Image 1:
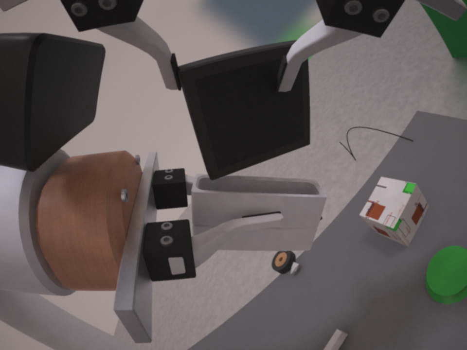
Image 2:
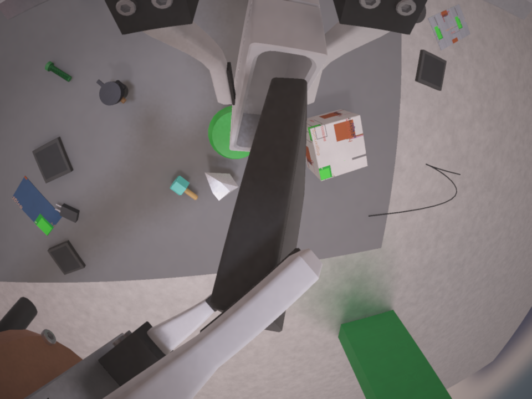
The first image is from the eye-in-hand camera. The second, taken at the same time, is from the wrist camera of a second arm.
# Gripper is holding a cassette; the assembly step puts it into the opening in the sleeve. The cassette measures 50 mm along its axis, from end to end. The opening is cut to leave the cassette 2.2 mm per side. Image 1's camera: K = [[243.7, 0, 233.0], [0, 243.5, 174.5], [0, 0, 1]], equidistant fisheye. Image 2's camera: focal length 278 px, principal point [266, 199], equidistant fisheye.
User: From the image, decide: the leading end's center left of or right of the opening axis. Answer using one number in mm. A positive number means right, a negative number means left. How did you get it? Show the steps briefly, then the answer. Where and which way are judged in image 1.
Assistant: Leading end at [260, 157], opening at [260, 184]
Gap along the axis ≈ 9.8 mm
Pushed straight in, it lands at [258, 176]
Its miss has a component of 3.0 px left
Scale that way ≈ 2.13 px/mm
Offset = 3.0 / 2.13 = 1.4 mm
Final answer: -1.4

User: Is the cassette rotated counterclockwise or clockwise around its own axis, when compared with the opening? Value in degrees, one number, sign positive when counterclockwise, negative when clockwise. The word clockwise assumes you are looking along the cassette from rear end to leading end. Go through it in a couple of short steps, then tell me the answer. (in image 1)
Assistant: Across its leading end, its midline runs from [210, 176] to [305, 141]
Matched to the opening, that would run from [208, 166] to [312, 149]
So it's rolled about 18° counterclockwise
Final answer: 18

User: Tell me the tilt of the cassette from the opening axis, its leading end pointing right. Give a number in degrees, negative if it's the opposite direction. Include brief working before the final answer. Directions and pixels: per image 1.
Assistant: Leading end at [260, 157]
30 mm back along its center line: [252, 98]
If it were straight, that would be at [267, 93]
The difference has a component of 14.2 px left
At about 2.41 px/mm, that's 14.2 / 2.41 = 5.9 mm
Its rear end leans asin(5.9 / 30) = 11° that way, so its leading end points right
Final answer: 11

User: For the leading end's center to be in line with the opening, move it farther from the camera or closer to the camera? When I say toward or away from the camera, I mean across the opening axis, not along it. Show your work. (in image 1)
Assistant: Image 1: leading end at [260, 157], opening at [260, 184]
Image 2: leading end at [292, 148], opening at [264, 115]
Let g be the gap along the axis, d the offset away from image 1's camera, and s the offset to the right in image 1
s ≈ -1.4 mm
In image 1 it looks 12.5 mm out along the axis: 0.89 g + 0.46 d = 12.5
In image 2 it looks 8.3 mm across the axis (right is positive): 0.94 d - 0.35 s = 8.3
Solving: g = 9.8 mm, d = 8.3 mm
Final answer: Closer

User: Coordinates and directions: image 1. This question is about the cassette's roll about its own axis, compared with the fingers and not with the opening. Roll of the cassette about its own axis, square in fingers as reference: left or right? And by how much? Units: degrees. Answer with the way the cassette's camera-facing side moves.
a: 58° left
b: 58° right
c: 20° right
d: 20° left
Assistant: c

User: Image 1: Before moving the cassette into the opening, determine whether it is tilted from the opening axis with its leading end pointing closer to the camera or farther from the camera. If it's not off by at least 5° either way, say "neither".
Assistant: Farther

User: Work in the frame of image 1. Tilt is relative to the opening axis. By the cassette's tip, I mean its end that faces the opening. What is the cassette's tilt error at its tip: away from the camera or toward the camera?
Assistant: The tip is off by 16° away from the camera.
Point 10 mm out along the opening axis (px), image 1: [262, 164]
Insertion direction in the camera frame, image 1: [-0.07, 0.90, 0.44]
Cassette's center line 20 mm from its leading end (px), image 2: [281, 207]
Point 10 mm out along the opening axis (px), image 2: [264, 146]
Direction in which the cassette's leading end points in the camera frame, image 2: [0.19, -0.86, 0.47]
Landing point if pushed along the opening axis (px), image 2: [291, 119]
